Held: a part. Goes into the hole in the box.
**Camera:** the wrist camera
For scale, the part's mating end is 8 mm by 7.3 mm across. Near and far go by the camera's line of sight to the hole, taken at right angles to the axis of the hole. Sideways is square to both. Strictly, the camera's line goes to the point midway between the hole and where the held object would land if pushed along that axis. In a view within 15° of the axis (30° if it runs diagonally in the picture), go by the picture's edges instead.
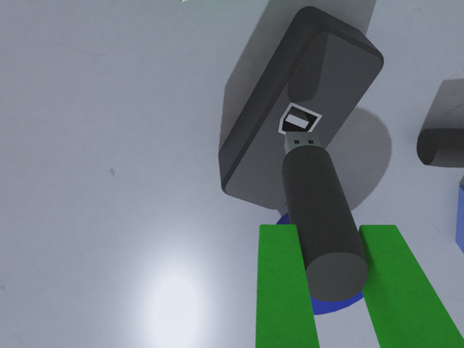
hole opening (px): (297, 122)
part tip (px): (299, 143)
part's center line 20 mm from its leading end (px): (311, 186)
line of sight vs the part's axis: 30 degrees
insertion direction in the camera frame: [-0.08, -0.59, 0.80]
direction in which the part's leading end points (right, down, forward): [0.00, -0.54, 0.84]
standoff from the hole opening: 8 mm
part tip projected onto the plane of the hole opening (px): (293, 128)
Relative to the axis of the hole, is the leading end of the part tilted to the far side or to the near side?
far side
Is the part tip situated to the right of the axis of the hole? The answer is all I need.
no
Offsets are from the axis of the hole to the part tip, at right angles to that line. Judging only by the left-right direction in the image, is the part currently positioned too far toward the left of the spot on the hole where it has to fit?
Yes
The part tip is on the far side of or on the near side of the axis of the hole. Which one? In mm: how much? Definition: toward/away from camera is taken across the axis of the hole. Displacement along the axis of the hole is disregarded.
1 mm to the far side
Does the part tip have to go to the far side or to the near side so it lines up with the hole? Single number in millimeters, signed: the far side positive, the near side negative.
-1
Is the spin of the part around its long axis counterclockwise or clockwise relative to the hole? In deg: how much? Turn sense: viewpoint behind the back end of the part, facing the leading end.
26 degrees counterclockwise
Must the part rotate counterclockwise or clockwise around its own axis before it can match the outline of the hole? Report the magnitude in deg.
26 degrees clockwise
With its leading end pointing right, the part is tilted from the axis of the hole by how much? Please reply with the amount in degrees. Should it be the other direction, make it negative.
3
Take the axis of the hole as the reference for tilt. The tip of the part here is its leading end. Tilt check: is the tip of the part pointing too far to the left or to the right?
right
